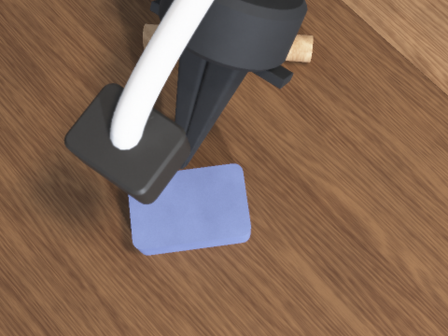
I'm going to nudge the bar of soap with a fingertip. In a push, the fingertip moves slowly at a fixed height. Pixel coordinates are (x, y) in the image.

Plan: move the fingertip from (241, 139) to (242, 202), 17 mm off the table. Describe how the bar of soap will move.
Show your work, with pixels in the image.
In the image, it goes mostly down.
The center of mass is at (190, 210).
The push's line passes right of the center of mass.
Pushing down, right of the center of mass, turns it clockwise.
Answer: It slides, and turns clockwise by about 20° (seen from above).
